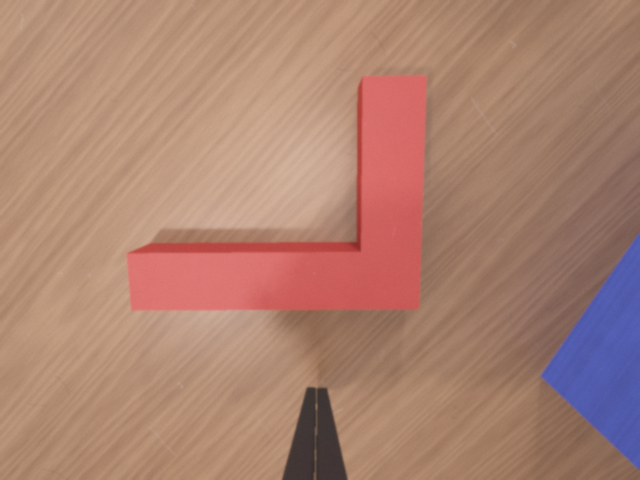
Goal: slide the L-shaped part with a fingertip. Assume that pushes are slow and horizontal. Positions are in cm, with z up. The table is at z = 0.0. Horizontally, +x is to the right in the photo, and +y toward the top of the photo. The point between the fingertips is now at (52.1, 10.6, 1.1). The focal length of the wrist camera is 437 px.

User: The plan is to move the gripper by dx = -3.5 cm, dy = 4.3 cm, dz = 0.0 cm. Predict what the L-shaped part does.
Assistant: It slides, and turns clockwise by about 15° (seen from above).

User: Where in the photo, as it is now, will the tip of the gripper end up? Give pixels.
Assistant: (204, 270)
